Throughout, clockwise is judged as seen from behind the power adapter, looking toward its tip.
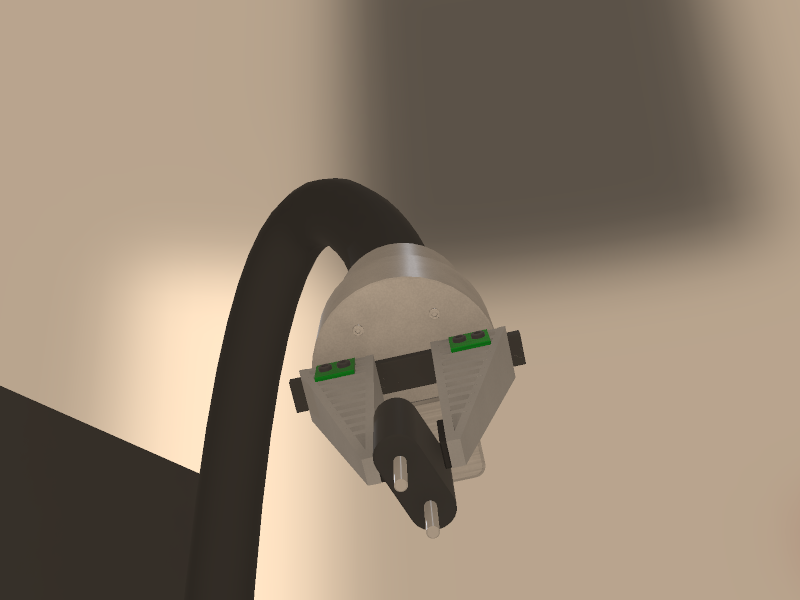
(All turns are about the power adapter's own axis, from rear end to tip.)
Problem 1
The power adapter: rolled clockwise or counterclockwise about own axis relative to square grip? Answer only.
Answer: Clockwise
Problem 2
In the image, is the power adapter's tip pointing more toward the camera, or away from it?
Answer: Toward
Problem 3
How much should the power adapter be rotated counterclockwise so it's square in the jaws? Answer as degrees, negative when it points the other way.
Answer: +20
